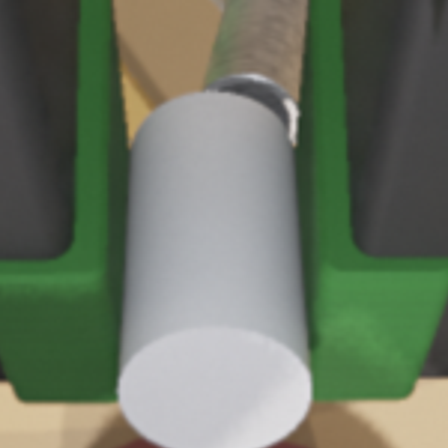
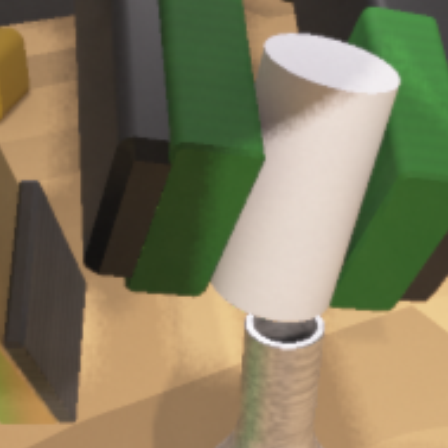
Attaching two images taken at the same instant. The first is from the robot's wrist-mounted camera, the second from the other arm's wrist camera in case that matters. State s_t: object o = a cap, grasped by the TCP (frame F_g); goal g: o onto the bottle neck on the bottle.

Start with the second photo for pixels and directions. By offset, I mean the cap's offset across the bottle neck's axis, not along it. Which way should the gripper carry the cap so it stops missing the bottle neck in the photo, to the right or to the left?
It should carry it to the right.
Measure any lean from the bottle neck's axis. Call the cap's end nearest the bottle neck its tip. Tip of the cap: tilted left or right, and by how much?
Left by 10°
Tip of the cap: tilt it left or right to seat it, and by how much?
Right by 10°
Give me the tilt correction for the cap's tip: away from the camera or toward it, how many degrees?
Away from the camera, 3°
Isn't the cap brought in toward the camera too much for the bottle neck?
Yes
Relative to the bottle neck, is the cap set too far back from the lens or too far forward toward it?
Too far forward toward the lens, 0.8 mm.
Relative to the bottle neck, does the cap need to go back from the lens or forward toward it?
Back from the lens, 0.8 mm.
